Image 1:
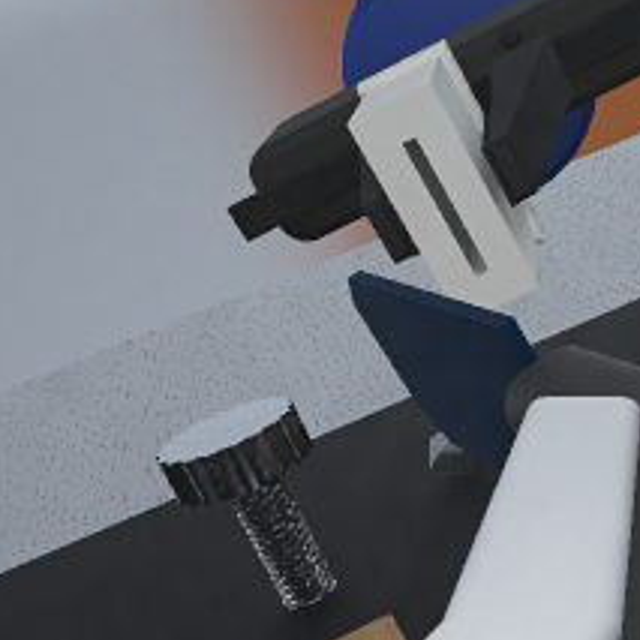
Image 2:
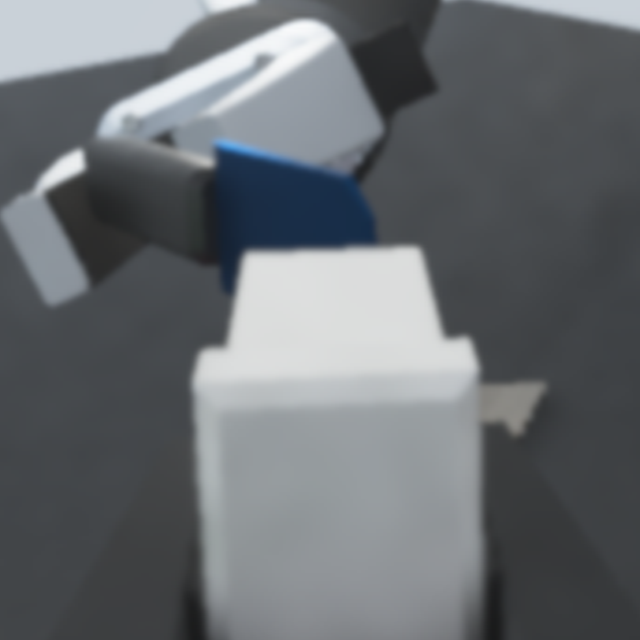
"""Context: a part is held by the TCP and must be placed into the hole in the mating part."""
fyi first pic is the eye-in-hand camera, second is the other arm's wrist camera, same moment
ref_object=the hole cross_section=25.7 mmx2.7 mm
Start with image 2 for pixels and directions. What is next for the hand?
Tilt the part's tail end 25 degrees right, pivoting on its leading end. Move the part 6 mm left. Then slide it straight in.
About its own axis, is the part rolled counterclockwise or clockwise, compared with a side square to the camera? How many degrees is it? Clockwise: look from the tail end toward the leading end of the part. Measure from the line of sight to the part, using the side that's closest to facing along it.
clockwise, 24 degrees
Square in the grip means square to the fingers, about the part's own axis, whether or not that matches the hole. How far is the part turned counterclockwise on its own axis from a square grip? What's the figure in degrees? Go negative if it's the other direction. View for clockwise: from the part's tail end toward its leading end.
28
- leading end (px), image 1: [386, 350]
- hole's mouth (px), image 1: [446, 208]
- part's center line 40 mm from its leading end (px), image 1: [507, 403]
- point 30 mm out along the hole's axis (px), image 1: [438, 253]
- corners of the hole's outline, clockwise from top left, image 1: [401, 143], [415, 136], [489, 270], [476, 276]
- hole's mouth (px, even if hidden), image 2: [340, 449]
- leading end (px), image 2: [374, 271]
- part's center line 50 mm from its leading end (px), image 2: [233, 221]
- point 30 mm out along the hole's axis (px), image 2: [336, 357]
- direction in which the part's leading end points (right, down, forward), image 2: [0.53, 0.15, -0.83]
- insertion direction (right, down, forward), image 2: [0.12, 0.23, -0.96]
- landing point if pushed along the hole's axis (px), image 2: [399, 446]
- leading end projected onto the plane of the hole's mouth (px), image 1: [418, 222]
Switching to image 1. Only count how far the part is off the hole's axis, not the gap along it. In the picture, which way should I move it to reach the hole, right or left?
right
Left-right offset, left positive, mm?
5 mm
